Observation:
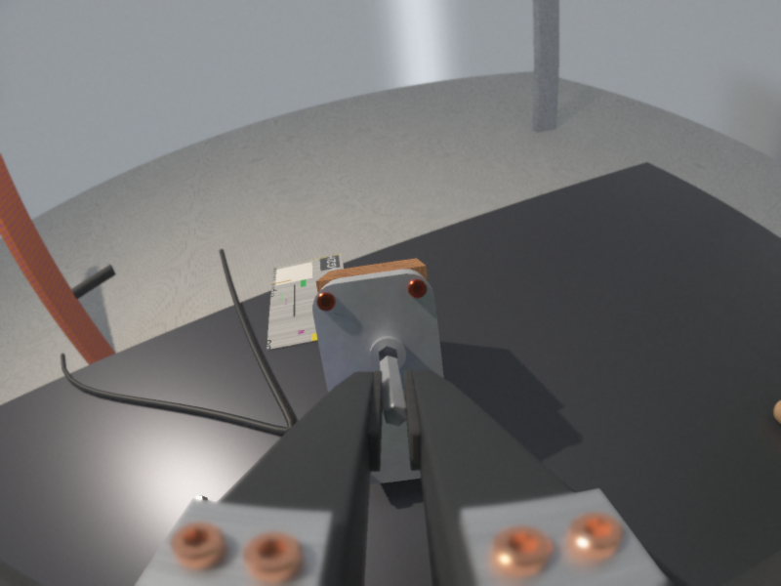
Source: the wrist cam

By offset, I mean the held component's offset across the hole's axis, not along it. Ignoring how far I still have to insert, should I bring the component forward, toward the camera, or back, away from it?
I should bring it forward.
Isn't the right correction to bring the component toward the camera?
Yes
